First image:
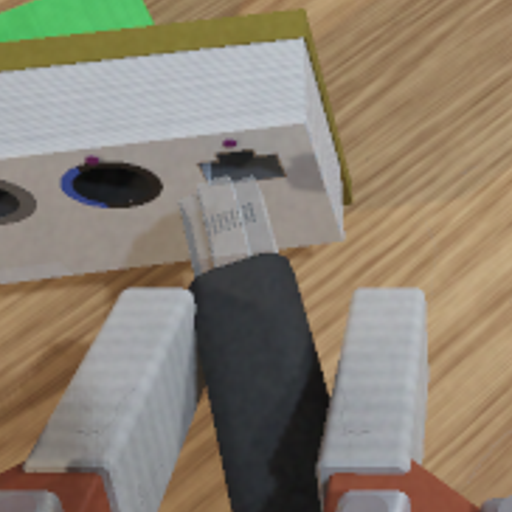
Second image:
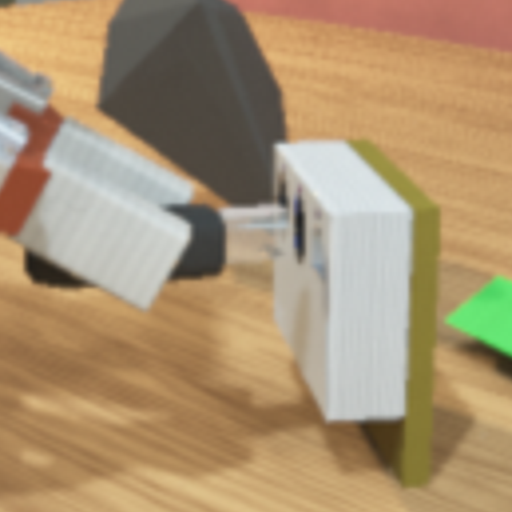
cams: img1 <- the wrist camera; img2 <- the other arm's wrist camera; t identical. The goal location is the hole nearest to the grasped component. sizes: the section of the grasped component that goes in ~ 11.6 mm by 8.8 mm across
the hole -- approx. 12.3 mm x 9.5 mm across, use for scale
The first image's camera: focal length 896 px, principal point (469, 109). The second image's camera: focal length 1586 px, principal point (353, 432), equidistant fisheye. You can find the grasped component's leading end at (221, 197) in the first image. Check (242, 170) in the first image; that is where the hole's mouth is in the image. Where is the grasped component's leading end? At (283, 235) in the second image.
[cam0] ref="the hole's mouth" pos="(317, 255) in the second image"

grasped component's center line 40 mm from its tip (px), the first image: (282, 447)
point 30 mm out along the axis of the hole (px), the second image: (170, 261)
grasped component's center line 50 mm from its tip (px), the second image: (42, 252)
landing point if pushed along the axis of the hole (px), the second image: (316, 234)
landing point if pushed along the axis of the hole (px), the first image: (222, 159)
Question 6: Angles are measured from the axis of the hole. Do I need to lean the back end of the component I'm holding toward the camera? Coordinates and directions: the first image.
No.
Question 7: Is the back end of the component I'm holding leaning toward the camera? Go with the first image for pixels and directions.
Yes.
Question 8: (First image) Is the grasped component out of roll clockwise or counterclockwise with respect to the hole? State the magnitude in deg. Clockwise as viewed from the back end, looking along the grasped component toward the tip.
0 degrees
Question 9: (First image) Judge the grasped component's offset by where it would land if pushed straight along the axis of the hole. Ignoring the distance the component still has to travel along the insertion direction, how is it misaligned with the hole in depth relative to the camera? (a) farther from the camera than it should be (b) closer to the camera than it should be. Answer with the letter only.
b
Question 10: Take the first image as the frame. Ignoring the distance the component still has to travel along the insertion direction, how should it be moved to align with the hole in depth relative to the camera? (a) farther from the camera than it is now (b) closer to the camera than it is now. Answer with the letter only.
a
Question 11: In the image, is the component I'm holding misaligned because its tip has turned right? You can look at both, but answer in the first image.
No
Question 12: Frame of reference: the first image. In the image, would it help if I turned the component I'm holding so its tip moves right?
Yes
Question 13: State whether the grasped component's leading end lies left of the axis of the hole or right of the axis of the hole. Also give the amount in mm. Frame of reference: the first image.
left, 3 mm
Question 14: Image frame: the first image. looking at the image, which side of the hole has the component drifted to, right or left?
left
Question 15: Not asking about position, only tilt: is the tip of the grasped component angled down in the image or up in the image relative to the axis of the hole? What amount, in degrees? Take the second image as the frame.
up, 2 degrees
